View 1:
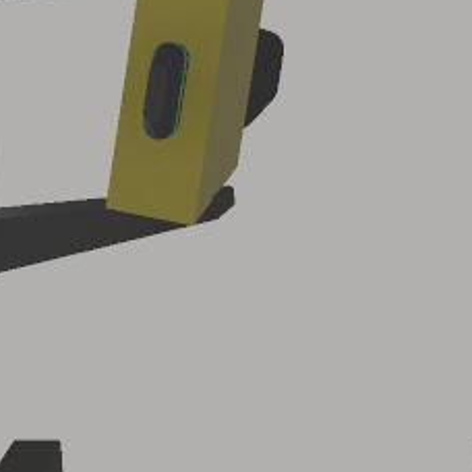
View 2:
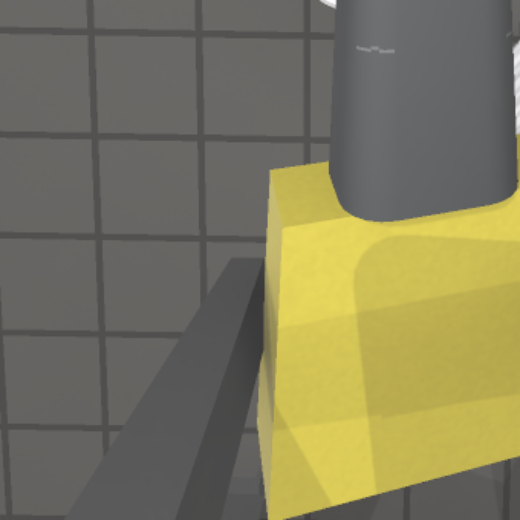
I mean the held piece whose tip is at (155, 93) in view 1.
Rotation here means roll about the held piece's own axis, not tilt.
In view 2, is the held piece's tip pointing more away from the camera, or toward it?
away
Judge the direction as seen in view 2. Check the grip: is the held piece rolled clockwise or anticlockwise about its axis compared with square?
anticlockwise
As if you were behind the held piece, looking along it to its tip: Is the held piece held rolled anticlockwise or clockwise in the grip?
anticlockwise
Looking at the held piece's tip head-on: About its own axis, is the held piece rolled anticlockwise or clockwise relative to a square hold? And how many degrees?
clockwise, 17°
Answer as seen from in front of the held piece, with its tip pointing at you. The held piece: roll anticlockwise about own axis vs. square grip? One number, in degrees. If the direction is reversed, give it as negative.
-17
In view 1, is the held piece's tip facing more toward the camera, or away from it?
toward
